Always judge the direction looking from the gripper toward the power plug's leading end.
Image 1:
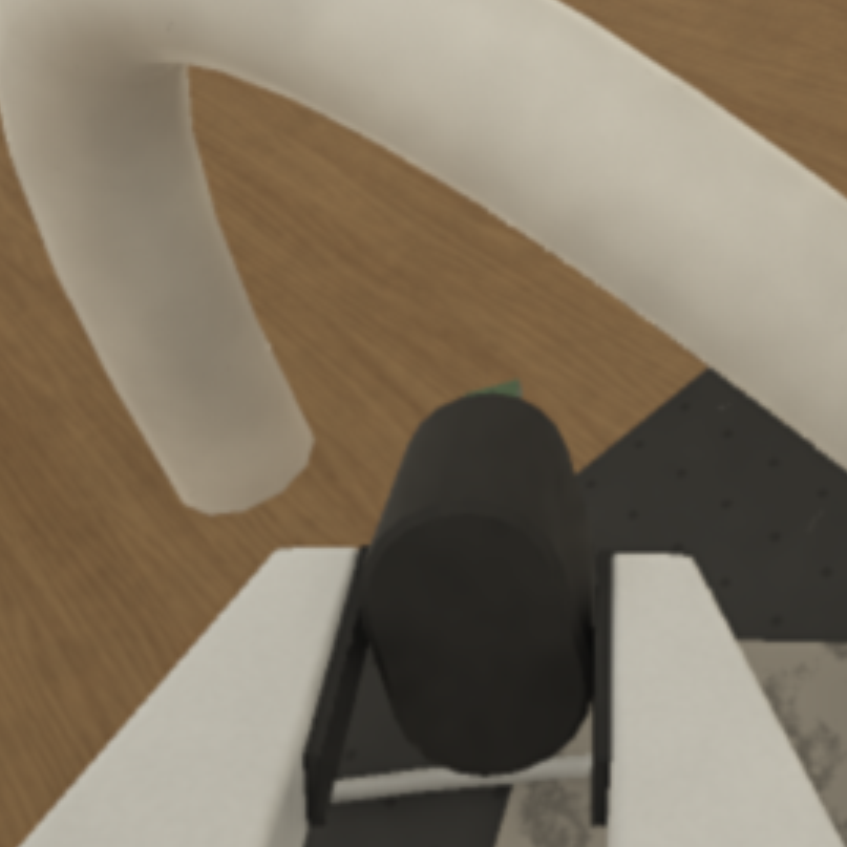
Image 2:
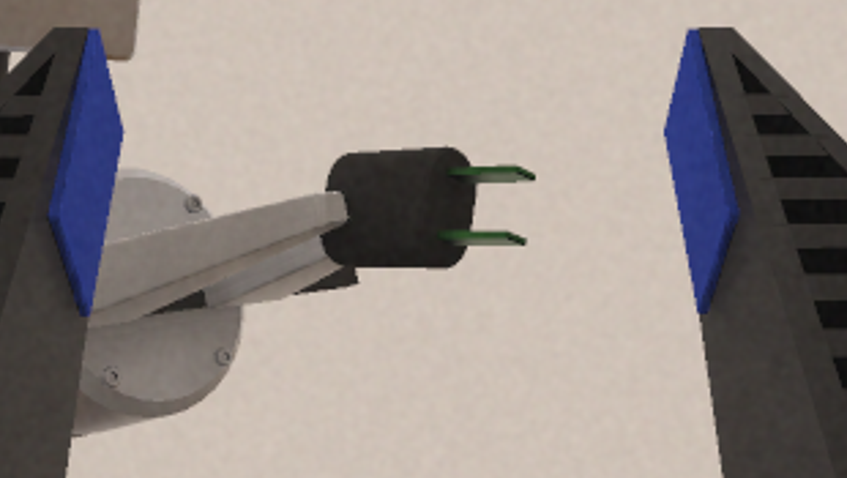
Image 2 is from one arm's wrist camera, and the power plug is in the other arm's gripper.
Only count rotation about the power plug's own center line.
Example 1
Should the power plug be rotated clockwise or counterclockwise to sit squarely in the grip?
clockwise
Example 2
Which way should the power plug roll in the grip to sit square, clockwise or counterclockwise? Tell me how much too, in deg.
clockwise, 18°
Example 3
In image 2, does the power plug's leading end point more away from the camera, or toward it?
toward
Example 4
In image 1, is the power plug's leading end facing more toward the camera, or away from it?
away
